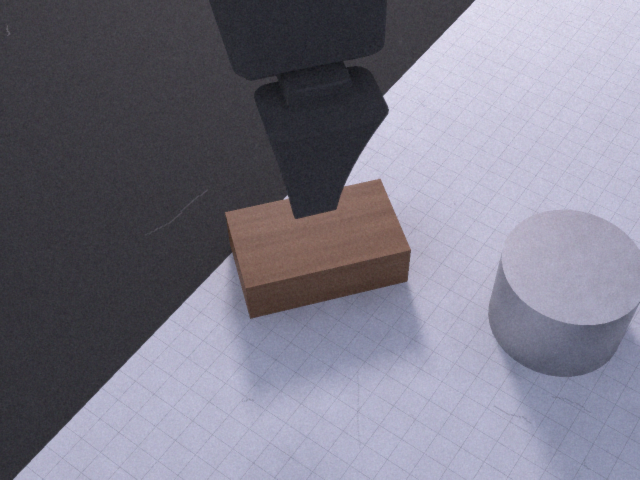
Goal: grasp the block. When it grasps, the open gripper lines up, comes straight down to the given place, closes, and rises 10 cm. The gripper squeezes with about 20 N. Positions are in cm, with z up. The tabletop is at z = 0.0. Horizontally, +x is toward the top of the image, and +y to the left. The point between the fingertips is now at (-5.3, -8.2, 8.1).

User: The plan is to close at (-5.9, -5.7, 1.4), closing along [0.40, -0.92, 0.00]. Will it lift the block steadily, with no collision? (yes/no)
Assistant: no
